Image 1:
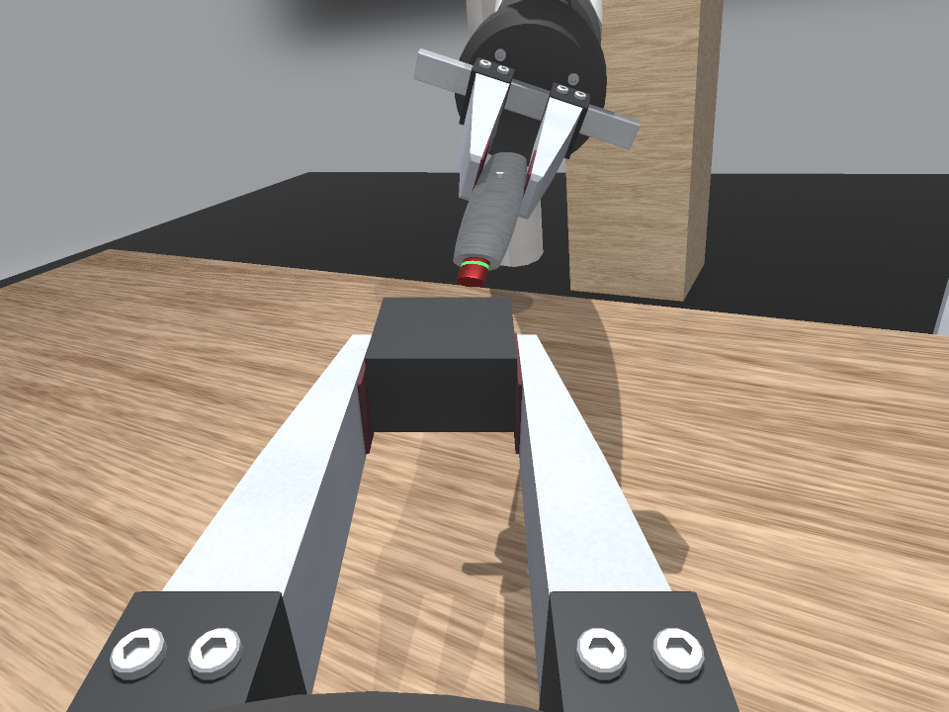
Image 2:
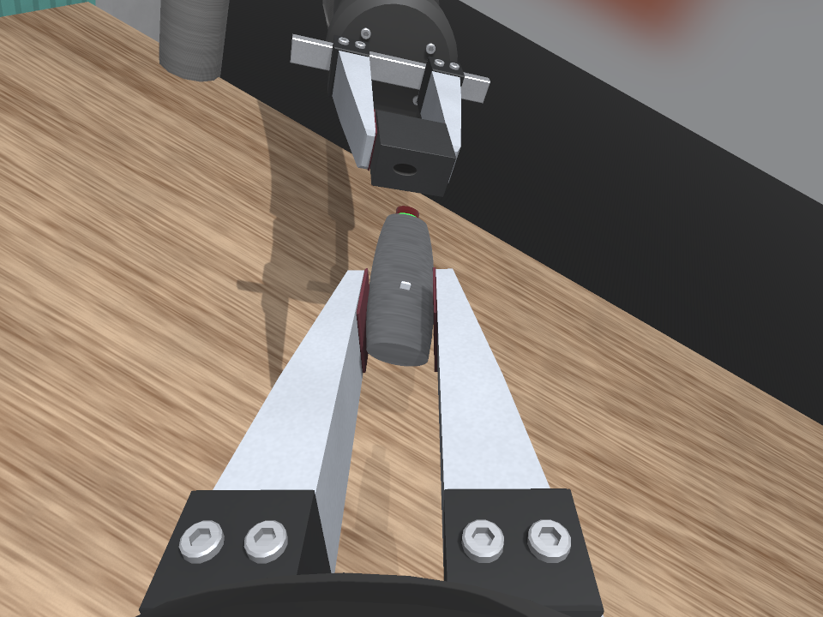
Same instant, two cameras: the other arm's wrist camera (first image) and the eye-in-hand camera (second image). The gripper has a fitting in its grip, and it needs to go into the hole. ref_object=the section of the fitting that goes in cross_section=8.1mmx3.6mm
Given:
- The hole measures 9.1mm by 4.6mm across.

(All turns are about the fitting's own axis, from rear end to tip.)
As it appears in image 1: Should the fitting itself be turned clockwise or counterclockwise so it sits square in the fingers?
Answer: clockwise
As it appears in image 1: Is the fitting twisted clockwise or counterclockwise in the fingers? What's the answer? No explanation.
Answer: counterclockwise
